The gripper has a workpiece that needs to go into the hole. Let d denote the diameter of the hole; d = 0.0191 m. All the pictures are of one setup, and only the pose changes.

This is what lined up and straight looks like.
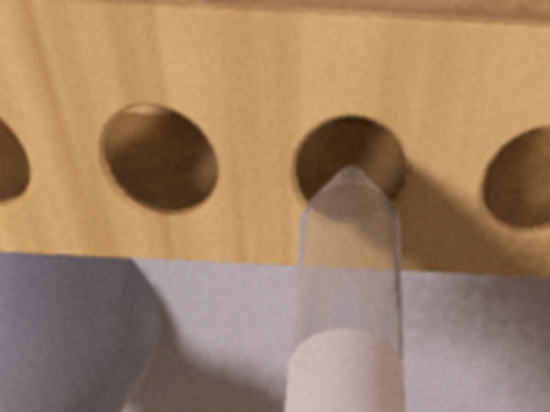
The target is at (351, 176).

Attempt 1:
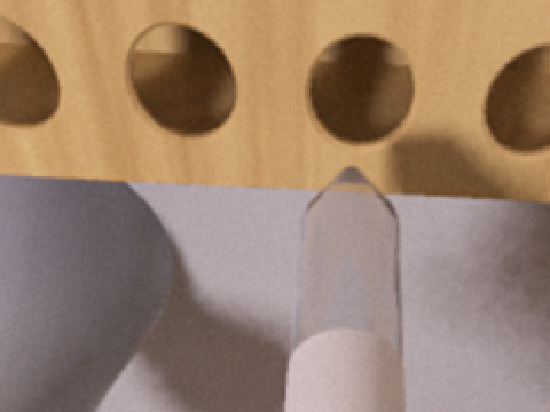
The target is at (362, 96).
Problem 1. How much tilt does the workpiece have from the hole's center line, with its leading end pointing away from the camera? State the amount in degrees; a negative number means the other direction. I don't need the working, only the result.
0
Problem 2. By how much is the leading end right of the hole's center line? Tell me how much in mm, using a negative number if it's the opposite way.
-1.6
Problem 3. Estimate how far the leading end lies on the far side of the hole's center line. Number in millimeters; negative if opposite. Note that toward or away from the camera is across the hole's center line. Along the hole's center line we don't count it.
2.6
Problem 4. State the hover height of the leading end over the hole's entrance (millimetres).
20.2

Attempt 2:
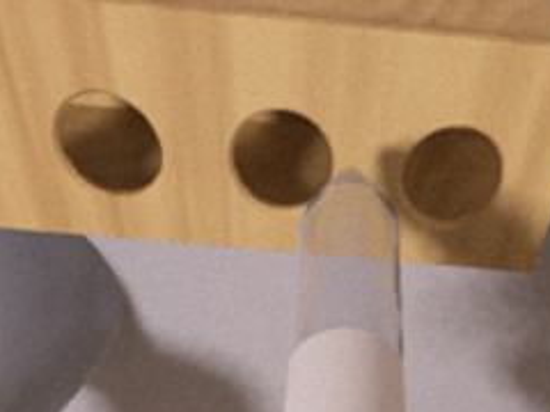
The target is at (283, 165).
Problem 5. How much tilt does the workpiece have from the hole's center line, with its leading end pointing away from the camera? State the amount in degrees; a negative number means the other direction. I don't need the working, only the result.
-1
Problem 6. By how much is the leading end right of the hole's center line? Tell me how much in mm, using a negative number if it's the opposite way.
12.3
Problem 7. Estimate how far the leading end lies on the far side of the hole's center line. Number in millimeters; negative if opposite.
-7.7
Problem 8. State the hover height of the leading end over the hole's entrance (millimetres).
14.0

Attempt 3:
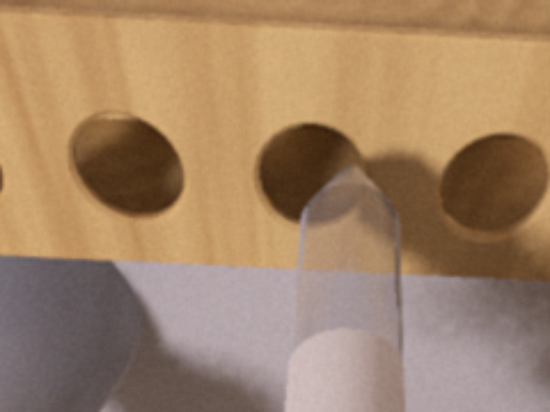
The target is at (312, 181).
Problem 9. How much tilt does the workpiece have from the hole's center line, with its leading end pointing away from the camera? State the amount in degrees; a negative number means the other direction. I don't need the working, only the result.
0
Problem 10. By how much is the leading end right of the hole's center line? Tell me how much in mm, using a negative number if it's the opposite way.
6.7
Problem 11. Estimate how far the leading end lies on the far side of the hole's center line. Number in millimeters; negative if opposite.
-3.4
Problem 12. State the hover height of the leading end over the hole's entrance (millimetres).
3.3

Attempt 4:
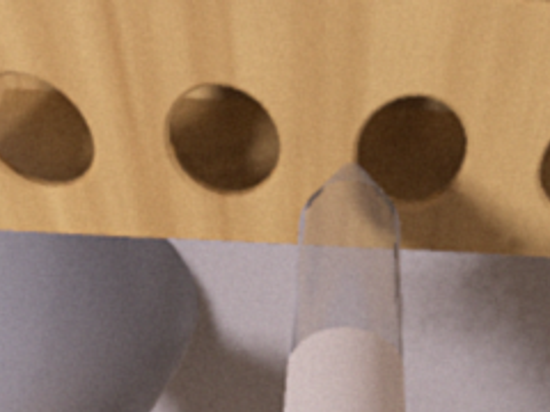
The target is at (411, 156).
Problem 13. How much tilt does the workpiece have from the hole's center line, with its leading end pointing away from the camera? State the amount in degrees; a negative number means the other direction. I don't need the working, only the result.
0
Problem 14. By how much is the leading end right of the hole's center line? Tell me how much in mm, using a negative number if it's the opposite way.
-10.5
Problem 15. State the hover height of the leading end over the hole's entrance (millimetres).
5.0

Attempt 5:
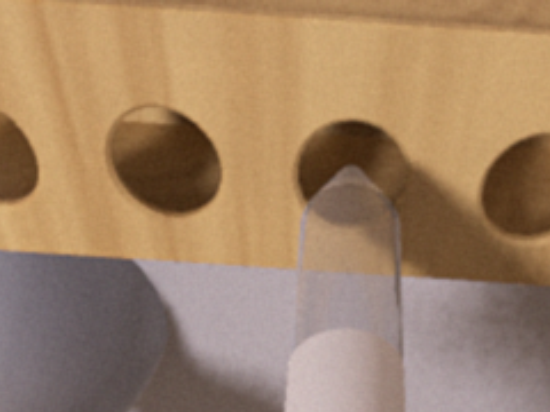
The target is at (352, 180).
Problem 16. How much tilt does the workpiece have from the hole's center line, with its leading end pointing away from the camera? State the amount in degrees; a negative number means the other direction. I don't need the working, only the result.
-2
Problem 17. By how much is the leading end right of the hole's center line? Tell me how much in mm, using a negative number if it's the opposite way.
-0.2
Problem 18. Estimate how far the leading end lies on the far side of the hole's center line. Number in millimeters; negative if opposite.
-1.5
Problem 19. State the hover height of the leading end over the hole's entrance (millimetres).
1.5

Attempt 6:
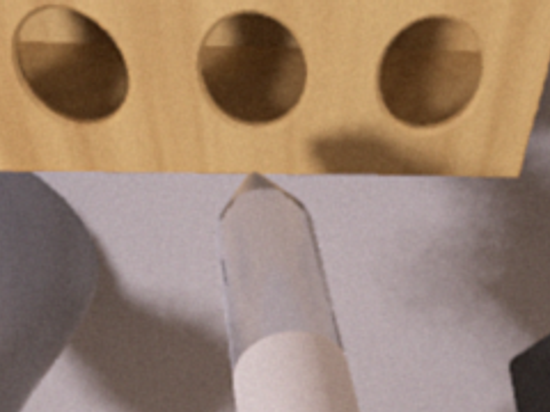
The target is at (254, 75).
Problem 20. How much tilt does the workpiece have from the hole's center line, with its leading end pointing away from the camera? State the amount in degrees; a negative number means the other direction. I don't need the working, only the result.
1
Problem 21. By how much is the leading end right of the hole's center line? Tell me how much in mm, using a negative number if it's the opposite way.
0.7
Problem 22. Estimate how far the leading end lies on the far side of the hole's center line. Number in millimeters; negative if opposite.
5.0
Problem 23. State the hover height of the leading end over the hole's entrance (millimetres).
24.4

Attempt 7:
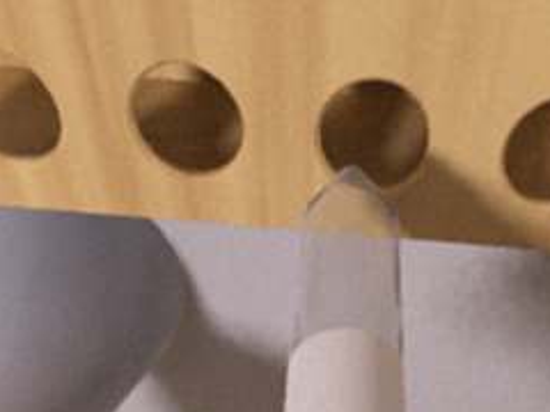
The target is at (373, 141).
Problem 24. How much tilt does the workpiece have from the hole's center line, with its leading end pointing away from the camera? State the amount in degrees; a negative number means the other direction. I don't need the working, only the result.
0
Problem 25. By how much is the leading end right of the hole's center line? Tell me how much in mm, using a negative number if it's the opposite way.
-3.2
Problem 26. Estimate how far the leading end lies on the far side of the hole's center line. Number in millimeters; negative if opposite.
2.2
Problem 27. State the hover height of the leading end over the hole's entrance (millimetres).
7.3
